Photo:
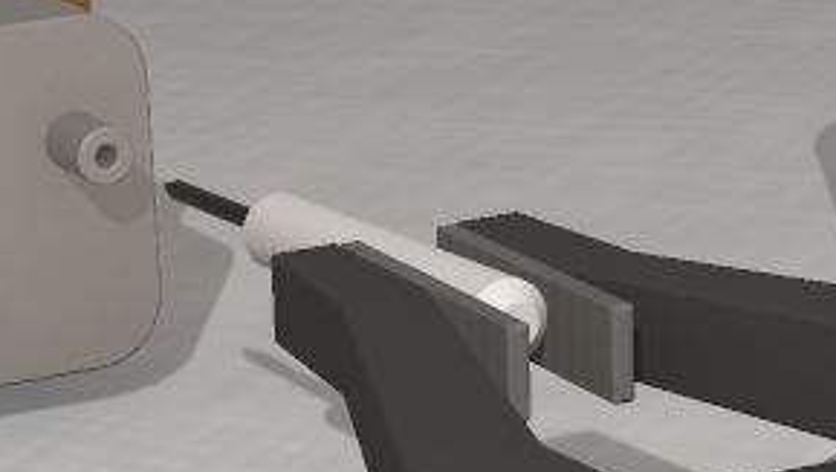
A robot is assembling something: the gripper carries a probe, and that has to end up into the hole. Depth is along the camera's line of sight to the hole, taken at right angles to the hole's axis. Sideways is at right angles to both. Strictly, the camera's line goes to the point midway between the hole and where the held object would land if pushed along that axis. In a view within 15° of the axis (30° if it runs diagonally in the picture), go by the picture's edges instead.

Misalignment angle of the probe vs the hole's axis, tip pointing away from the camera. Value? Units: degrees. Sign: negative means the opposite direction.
+1
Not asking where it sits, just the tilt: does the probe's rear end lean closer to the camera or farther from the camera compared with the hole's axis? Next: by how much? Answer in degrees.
closer, 1°
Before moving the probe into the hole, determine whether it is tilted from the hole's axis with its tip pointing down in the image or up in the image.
down
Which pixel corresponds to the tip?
(165, 185)
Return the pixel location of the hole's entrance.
(107, 156)
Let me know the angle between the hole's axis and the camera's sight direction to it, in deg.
26°
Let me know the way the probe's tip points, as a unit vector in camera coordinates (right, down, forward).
[-0.27, -0.19, 0.95]
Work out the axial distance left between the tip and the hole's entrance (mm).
17 mm
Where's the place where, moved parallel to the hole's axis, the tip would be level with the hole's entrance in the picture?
(107, 157)
